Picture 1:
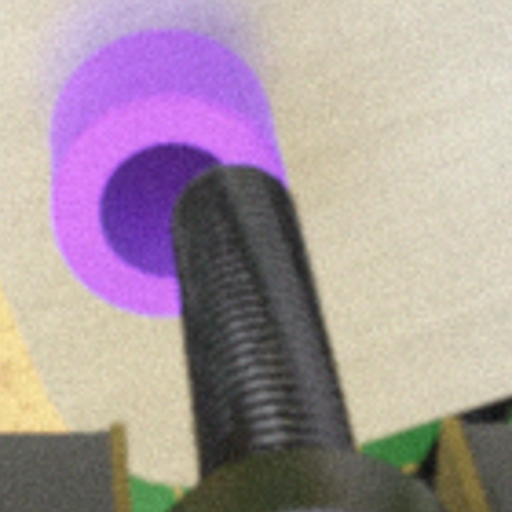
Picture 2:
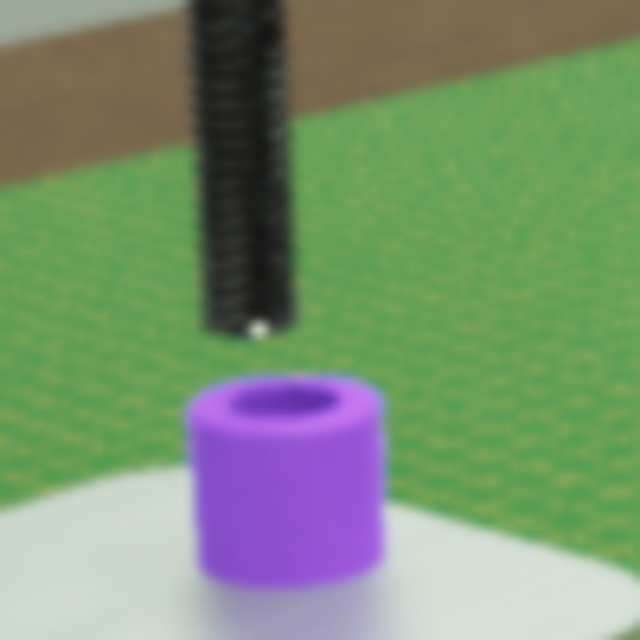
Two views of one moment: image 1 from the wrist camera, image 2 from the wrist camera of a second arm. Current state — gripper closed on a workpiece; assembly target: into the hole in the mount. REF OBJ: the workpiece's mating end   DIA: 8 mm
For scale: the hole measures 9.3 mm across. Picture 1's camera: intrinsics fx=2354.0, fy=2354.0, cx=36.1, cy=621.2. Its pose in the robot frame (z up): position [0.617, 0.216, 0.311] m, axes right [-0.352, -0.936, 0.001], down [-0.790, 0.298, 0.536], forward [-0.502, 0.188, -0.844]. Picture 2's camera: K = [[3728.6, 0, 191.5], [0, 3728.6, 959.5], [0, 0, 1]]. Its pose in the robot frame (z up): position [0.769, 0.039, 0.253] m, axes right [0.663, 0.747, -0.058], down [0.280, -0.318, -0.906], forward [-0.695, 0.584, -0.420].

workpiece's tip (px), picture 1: (233, 221)
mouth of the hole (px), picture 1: (170, 210)
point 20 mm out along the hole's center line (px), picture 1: (188, 348)
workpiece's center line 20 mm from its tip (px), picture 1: (259, 362)
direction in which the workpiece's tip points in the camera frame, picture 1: [0.00, -0.52, 0.85]
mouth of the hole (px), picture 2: (283, 402)
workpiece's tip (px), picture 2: (249, 324)
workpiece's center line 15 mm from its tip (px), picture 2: (241, 129)
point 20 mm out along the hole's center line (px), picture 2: (271, 147)
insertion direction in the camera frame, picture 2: [0.06, 0.91, 0.42]
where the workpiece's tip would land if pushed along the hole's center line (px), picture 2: (254, 416)
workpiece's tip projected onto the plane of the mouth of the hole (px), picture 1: (225, 176)
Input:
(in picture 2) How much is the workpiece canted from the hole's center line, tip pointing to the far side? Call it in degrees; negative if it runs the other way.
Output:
1
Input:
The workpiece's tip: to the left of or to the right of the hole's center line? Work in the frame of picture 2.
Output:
left
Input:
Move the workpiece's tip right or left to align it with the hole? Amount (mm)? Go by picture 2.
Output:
2.3 mm right
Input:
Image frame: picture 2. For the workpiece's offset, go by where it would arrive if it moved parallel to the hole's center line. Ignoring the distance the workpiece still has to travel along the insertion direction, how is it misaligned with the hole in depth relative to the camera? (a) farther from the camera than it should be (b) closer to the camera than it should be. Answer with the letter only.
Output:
b
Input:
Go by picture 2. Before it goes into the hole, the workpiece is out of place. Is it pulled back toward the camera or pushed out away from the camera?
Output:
Pulled back
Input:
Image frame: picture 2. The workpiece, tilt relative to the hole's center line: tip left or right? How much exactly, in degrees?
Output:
1° left
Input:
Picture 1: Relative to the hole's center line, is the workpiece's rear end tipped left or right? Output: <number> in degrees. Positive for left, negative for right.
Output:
0
